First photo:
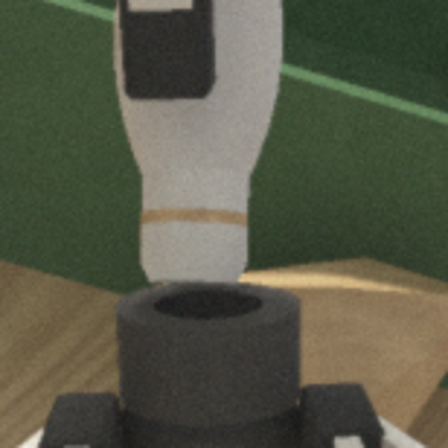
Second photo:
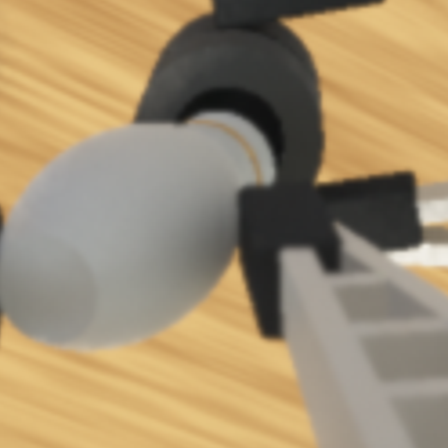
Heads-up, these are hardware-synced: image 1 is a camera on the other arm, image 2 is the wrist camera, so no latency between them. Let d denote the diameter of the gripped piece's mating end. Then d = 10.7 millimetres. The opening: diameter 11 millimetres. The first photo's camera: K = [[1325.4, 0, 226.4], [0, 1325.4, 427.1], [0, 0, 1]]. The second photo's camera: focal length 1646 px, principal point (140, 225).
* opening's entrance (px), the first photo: (208, 304)
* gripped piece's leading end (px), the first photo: (193, 283)
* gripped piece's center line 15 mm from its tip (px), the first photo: (196, 134)
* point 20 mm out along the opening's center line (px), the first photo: (203, 104)
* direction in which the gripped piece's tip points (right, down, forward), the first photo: [-0.02, 1.00, 0.06]
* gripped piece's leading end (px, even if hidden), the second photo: (227, 162)
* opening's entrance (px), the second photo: (227, 143)
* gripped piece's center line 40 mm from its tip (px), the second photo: (48, 287)
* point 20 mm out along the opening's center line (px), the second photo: (218, 196)
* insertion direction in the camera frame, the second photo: [0.09, -0.28, 0.96]
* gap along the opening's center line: 2.2 mm
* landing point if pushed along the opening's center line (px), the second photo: (228, 157)
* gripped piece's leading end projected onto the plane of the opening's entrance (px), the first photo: (193, 303)
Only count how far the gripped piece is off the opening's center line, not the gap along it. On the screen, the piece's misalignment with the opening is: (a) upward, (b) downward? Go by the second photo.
(b) downward
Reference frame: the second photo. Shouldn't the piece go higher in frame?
Yes
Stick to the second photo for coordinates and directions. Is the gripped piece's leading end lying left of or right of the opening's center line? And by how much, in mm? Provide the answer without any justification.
right, 0.1 mm
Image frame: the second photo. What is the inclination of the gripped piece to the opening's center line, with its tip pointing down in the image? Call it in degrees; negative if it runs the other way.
-1
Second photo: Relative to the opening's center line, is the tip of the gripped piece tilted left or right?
right
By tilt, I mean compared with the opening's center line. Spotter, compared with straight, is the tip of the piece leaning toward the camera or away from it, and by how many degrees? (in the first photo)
Toward the camera, 17°
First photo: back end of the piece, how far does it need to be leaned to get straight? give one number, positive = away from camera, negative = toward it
-17°
